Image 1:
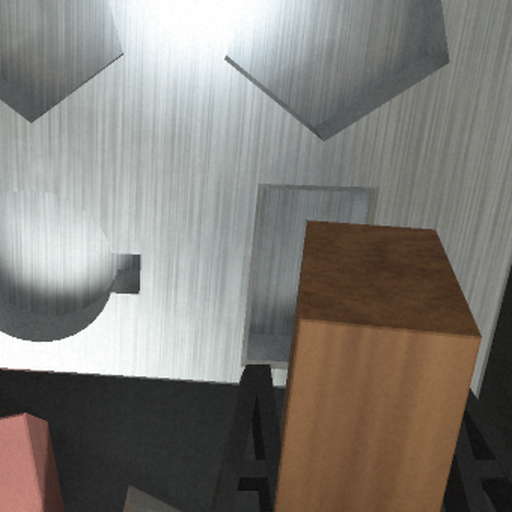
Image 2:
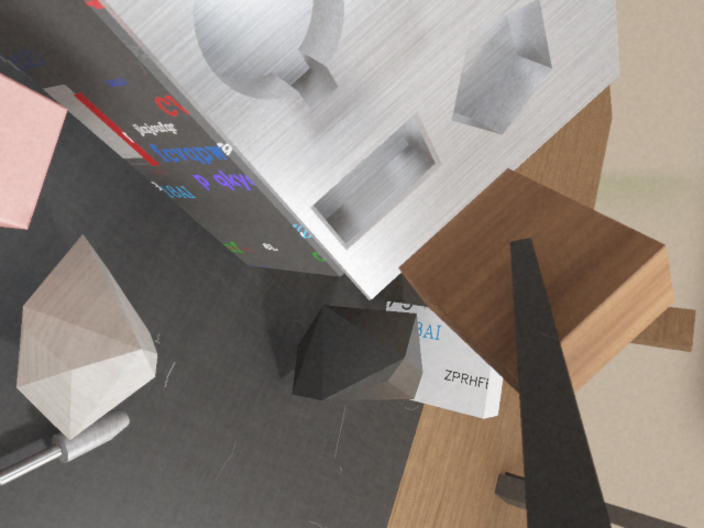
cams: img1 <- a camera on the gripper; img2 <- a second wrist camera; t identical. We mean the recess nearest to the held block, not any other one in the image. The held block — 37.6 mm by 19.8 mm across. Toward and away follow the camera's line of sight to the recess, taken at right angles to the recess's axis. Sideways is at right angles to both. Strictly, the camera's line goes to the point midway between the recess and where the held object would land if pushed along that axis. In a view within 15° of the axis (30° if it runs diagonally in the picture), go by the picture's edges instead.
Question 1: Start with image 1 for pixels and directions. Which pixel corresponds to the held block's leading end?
(352, 330)
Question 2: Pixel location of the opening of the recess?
(305, 282)
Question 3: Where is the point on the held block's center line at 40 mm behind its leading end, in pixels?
(361, 449)
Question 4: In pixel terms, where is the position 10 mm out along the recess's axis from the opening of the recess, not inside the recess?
(310, 299)
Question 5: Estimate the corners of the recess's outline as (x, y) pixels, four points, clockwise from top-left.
(264, 190), (371, 194), (343, 367), (246, 361)
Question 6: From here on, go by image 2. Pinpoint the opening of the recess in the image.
(379, 184)
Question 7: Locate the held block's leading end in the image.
(466, 240)
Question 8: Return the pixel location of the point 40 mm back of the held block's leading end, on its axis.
(586, 325)
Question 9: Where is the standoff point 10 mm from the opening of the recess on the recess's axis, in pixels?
(398, 200)
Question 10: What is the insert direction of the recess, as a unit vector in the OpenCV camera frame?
[-0.51, -0.55, 0.67]
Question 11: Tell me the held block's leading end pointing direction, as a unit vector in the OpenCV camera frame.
[-0.45, -0.47, 0.76]
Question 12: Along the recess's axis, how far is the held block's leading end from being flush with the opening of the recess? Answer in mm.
34.1 mm
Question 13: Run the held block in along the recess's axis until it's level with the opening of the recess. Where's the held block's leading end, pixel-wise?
(393, 184)
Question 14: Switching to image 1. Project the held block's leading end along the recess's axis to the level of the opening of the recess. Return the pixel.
(326, 266)
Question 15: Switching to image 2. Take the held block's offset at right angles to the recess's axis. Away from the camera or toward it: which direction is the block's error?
Away from the camera.
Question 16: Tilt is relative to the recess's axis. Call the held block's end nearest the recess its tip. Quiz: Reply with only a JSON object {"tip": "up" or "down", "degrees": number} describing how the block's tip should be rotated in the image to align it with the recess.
{"tip": "up", "degrees": 2}
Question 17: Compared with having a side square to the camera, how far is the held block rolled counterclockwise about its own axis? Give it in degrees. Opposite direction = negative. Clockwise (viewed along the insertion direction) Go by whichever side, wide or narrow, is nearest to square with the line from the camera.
-16
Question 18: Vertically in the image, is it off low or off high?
High
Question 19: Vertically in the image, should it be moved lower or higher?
Lower
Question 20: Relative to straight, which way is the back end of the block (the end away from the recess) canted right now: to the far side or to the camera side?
Camera side
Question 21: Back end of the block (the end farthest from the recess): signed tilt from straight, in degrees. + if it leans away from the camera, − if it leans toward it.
-7°
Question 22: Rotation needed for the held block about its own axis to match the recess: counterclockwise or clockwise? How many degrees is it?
0°
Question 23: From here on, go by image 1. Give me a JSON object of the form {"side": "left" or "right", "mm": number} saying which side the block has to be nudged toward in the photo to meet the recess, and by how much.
{"side": "left", "mm": 5.0}
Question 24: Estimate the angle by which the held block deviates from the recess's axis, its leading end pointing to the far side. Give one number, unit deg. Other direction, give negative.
3
